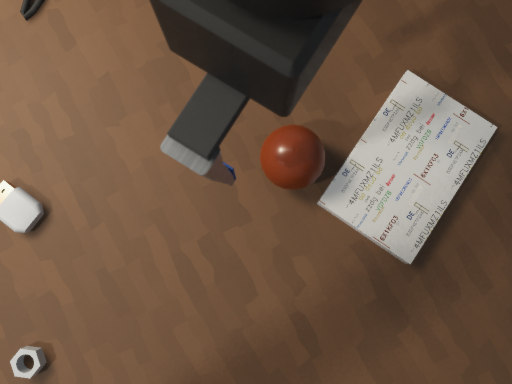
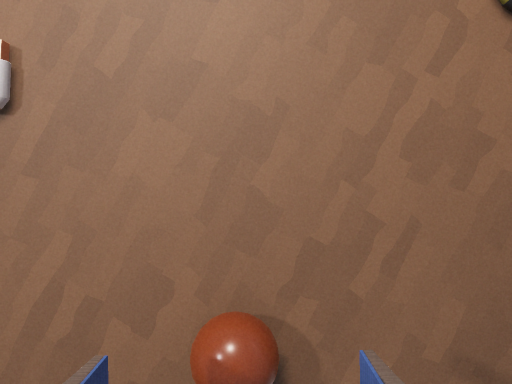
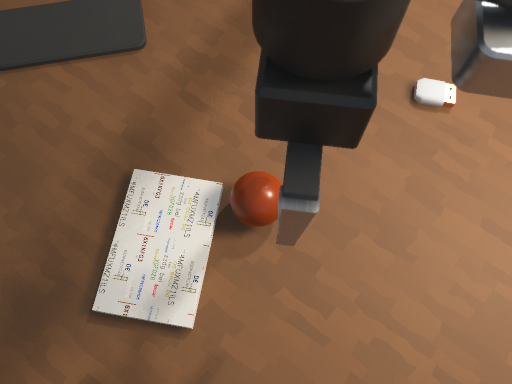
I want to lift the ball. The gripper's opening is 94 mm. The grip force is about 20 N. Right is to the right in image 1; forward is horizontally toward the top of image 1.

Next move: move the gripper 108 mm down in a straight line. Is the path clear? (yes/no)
no
